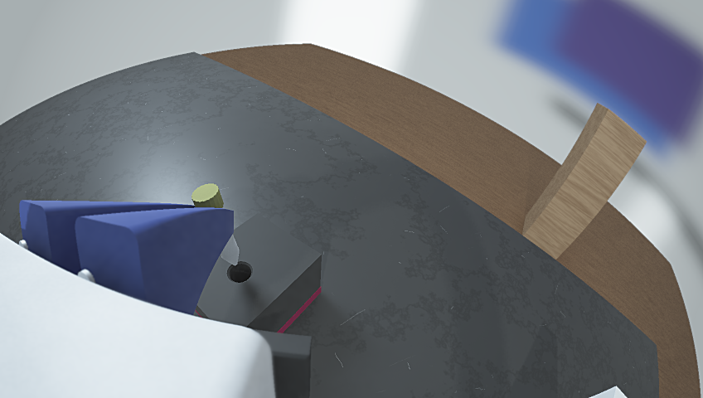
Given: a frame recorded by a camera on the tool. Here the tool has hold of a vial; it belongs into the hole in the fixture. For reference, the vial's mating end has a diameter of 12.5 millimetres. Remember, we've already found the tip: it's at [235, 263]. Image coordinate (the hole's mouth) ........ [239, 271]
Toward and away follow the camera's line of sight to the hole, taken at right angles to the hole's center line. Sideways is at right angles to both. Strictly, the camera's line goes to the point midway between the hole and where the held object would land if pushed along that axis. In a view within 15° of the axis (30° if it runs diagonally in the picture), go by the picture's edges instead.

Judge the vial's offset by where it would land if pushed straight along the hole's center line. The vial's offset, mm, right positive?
-1.2 mm
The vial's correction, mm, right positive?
1.2 mm
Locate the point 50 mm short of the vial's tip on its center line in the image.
[209, 205]
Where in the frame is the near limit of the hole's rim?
[242, 280]
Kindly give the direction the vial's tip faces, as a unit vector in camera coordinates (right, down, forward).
[-0.01, 0.79, 0.62]
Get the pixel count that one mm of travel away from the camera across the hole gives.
1.2
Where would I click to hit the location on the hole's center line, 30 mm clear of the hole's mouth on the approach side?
[230, 242]
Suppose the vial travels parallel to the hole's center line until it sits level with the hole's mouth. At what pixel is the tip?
[237, 271]
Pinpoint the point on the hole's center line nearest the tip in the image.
[237, 263]
